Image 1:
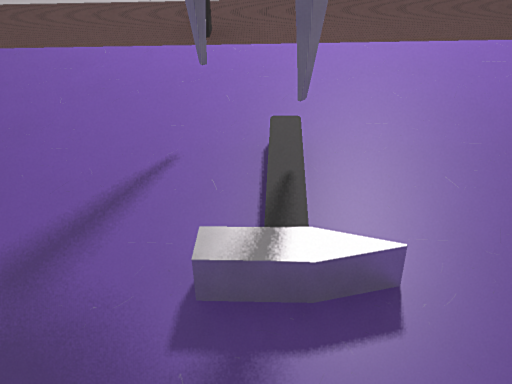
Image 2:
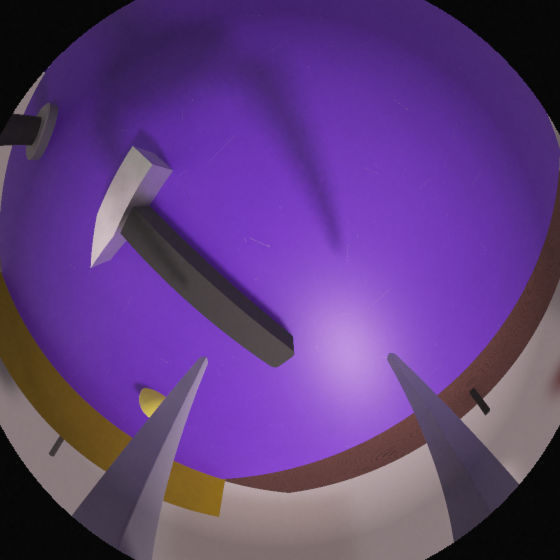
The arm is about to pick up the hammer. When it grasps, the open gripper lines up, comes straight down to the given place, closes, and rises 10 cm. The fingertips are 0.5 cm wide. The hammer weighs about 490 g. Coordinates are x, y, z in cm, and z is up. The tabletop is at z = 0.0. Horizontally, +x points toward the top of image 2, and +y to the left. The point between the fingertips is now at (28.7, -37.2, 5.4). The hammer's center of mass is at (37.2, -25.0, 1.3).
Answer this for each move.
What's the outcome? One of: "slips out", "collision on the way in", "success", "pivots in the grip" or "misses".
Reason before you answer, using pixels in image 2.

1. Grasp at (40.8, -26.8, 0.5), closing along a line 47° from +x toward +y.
Open fingertips: (123, 135) and (199, 201)
Their height above the table: 0.5 cm
Way in: clear.
The fingers overlap it by 2.1 cm from their tips.
Width at the pads: 2.6 cm
Once gripped, the pads press on it head-on.
Weight: about 490 g
Center of mass: (130, 212), 3.9 cm horizontally from the middle of where it's gripped
The pads can hold that.
Answer: success
